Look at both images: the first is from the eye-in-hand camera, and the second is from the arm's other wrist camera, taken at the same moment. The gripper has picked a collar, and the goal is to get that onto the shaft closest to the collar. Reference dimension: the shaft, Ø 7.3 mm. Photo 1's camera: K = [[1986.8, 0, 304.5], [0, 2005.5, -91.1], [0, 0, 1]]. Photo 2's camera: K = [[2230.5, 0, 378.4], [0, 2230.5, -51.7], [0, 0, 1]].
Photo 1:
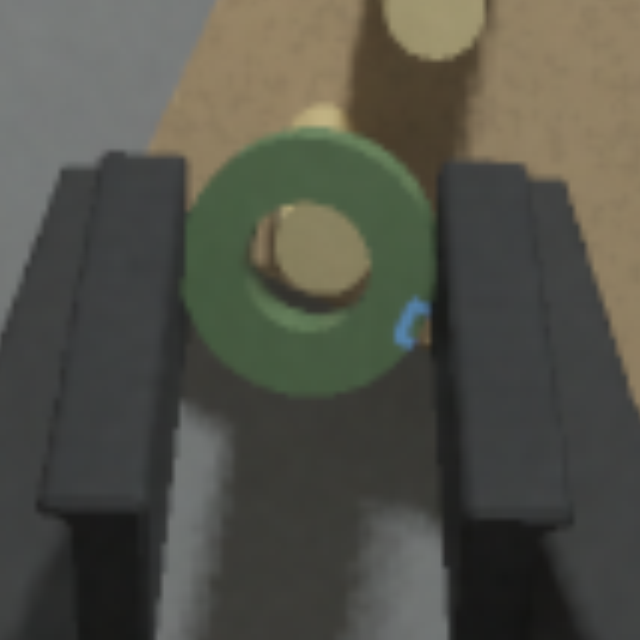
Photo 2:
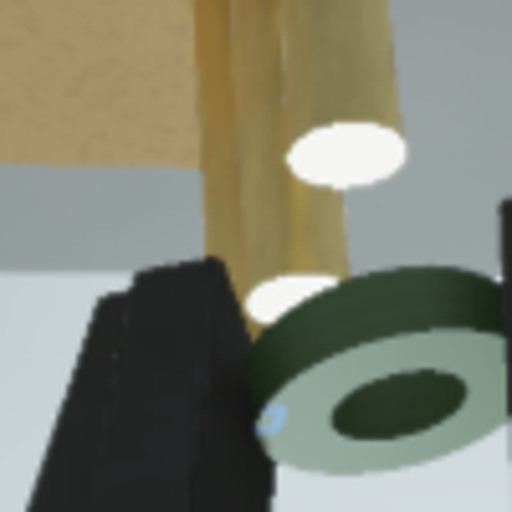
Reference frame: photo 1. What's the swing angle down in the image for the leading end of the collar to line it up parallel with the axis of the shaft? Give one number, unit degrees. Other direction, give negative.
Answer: 0

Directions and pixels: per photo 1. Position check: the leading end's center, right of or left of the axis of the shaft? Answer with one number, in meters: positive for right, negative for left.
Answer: -0.0006

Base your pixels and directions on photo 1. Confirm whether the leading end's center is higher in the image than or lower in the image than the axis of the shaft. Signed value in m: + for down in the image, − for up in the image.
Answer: -0.0021

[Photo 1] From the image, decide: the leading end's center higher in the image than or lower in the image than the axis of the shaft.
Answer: Higher

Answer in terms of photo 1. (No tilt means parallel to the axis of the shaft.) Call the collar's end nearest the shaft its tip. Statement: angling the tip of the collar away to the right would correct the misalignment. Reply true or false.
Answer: false

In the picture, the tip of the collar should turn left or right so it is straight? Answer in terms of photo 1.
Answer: left
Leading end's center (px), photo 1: [315, 251]
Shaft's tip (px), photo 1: [324, 244]
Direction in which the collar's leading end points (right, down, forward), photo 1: [0.14, -0.05, 0.99]
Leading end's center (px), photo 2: [382, 339]
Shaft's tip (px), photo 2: [347, 155]
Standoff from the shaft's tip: 0.0120 m
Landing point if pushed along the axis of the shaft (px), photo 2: [365, 170]
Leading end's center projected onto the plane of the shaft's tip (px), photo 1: [316, 216]

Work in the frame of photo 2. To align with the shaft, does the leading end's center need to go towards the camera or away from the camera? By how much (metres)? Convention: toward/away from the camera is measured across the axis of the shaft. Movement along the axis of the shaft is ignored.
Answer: Towards, 0.0020 m

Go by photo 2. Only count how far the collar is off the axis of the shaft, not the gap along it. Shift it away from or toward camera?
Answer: Toward
